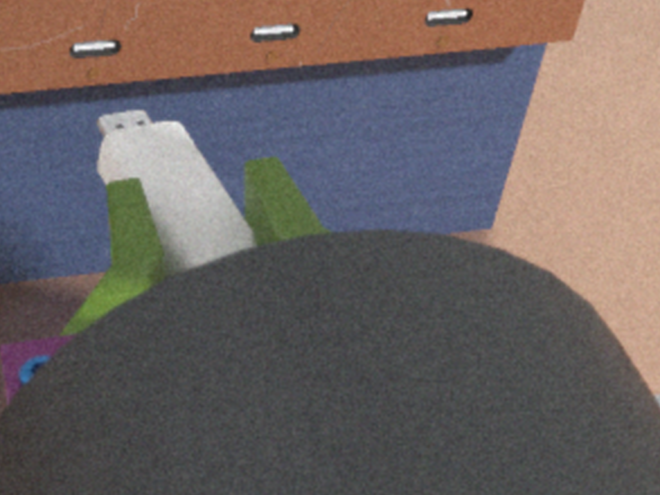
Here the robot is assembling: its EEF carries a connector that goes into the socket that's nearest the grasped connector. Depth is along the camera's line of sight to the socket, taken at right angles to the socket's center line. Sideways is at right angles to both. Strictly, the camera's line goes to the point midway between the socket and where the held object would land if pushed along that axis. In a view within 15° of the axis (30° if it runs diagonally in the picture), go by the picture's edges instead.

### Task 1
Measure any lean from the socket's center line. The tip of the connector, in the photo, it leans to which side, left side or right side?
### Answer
left
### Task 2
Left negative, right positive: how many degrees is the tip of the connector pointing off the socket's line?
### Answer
-6.0°
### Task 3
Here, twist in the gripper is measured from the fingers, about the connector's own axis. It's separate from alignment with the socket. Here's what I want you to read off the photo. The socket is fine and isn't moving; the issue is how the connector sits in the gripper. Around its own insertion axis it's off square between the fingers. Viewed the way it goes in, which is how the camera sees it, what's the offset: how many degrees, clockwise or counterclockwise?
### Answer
10.6 degrees clockwise
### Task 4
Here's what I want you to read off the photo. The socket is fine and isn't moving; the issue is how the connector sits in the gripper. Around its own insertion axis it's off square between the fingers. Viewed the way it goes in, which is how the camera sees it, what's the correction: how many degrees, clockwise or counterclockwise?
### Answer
10.6 degrees counterclockwise
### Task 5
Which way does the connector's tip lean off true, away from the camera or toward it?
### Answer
Toward
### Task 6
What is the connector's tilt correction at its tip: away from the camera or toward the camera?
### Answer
The tip needs 9.0° away from the camera.
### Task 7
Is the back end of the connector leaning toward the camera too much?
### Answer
No
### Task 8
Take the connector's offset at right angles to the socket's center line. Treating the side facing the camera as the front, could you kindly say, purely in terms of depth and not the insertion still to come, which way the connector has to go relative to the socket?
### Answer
Toward the front
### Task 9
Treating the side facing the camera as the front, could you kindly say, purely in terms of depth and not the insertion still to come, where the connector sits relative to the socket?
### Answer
Behind it
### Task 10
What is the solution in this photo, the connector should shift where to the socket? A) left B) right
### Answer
B
